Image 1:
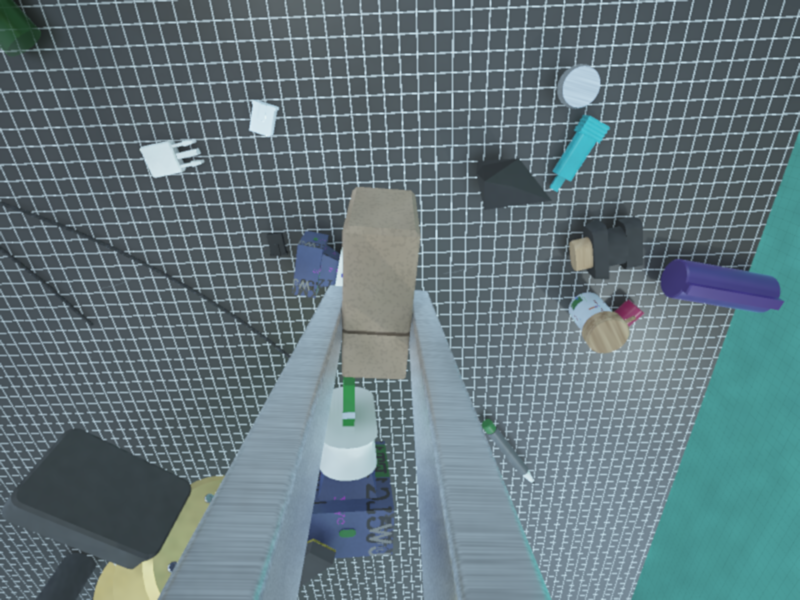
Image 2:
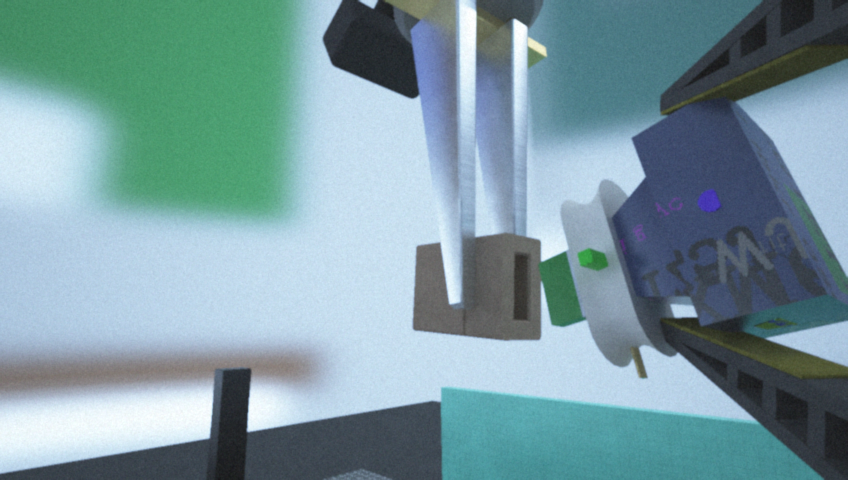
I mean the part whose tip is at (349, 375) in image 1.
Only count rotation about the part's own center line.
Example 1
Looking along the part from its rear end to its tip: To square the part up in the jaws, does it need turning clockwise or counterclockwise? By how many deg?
Counterclockwise, 16°
